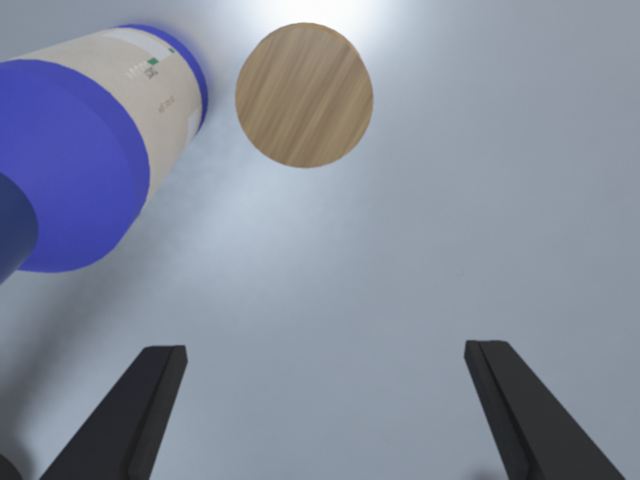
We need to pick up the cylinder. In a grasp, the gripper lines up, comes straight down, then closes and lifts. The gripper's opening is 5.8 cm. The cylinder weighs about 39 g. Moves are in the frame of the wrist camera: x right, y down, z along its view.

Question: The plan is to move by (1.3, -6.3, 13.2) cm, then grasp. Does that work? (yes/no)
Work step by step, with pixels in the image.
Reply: Open fingertips: (287, 153) and (413, 150)
Their height above the table: 0.5 cm
Way in: a finger hits the cylinder at (283, 164).
Answer: no
